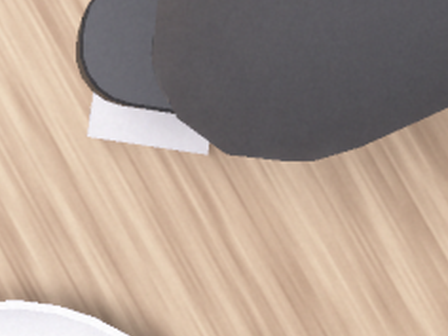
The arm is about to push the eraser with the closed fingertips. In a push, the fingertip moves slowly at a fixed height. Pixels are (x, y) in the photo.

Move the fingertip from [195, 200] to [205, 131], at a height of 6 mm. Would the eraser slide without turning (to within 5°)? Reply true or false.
false
